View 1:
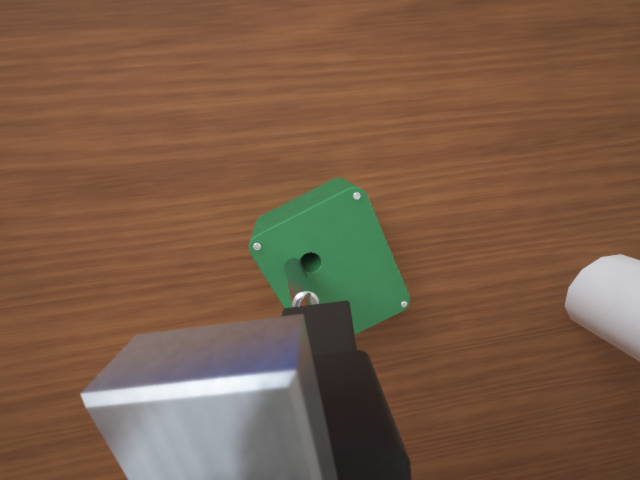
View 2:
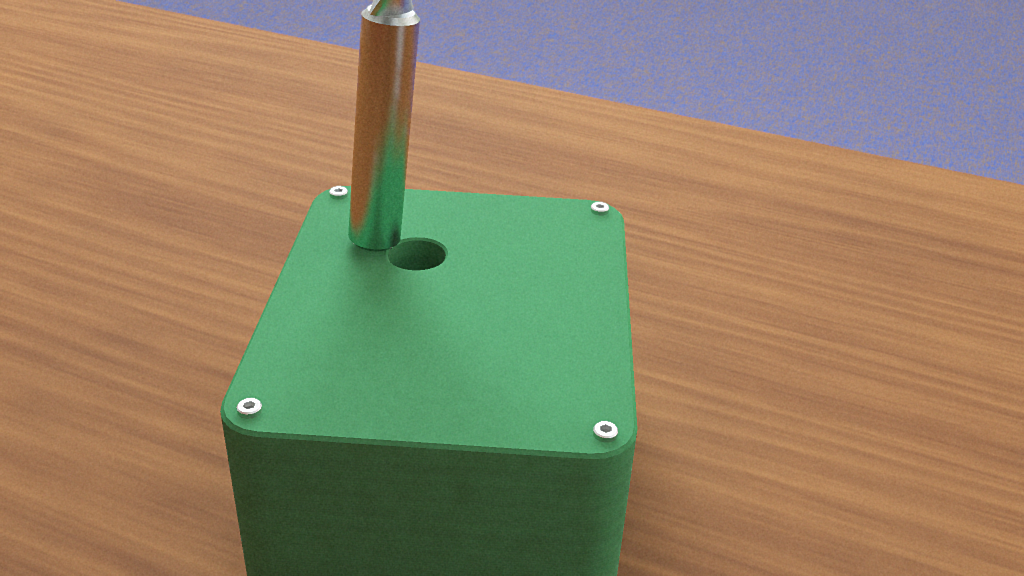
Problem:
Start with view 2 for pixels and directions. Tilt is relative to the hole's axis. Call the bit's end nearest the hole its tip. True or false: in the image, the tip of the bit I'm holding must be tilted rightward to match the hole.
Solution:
True
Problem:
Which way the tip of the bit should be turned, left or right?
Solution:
It should be turned to the right.
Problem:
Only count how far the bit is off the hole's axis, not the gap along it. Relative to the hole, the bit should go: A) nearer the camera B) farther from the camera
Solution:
A
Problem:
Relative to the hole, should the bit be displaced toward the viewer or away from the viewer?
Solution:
Toward the viewer
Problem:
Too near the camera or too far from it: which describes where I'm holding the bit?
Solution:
Too far from it.
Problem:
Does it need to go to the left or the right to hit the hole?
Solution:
right
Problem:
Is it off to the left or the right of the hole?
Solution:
left
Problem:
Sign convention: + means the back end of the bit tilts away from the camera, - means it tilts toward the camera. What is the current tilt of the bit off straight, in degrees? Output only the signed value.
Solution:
+3
